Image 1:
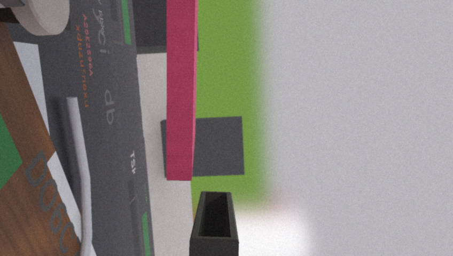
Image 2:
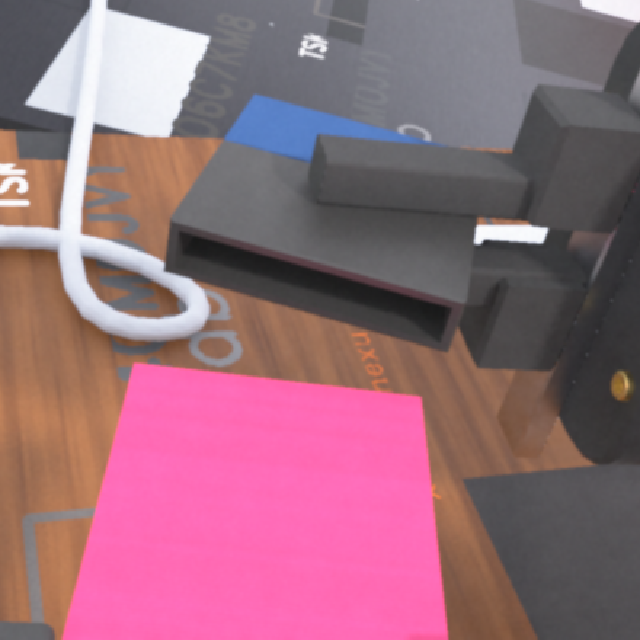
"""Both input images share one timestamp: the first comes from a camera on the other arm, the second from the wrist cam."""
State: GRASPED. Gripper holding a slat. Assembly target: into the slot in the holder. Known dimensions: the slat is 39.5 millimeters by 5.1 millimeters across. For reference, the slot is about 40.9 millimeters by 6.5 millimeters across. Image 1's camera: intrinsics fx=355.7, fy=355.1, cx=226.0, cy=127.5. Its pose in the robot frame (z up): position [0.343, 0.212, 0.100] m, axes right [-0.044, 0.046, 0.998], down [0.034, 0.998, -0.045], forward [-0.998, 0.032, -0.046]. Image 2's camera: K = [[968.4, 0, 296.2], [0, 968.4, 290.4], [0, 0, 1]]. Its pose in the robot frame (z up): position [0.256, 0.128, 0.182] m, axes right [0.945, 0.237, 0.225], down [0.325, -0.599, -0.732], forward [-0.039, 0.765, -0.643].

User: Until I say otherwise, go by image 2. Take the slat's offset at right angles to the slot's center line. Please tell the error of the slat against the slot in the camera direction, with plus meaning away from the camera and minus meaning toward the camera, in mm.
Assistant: +8.6 mm

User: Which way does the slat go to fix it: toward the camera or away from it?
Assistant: Toward the camera, 8.6 mm.

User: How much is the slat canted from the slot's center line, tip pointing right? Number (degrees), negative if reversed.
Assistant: -11.0

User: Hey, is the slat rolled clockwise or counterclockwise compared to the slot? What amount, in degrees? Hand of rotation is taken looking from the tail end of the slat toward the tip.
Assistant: 3.1° counterclockwise

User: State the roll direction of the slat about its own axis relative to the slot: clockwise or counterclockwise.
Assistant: Counterclockwise
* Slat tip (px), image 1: [183, 152]
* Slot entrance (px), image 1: [215, 209]
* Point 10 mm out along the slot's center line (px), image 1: [217, 171]
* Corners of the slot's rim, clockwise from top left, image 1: [205, 192], [226, 192], [230, 237], [198, 236]
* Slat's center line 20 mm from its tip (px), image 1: [184, 73]
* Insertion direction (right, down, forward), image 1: [-0.04, 1.00, 0.04]
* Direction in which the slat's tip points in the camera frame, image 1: [-0.04, 0.97, 0.23]
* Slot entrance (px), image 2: [309, 287]
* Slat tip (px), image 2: [276, 393]
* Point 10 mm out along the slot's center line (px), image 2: [294, 325]
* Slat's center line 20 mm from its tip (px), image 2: [268, 502]
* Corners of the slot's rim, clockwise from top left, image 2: [178, 230], [452, 308], [440, 343], [173, 267]
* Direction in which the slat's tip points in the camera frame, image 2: [0.03, -0.58, 0.82]
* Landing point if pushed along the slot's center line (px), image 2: [299, 333]
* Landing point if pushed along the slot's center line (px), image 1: [181, 208]
